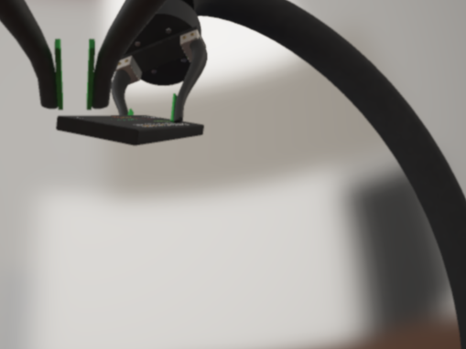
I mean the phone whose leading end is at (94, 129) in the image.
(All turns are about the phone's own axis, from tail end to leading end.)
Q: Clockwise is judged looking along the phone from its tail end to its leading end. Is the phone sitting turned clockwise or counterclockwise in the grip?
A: counterclockwise

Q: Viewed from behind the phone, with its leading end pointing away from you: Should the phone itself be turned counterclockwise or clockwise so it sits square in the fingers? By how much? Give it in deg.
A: 26 degrees clockwise

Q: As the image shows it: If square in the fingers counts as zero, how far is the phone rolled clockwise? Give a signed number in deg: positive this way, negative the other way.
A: 26

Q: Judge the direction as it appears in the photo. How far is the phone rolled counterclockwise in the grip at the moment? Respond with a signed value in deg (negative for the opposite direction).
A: -26
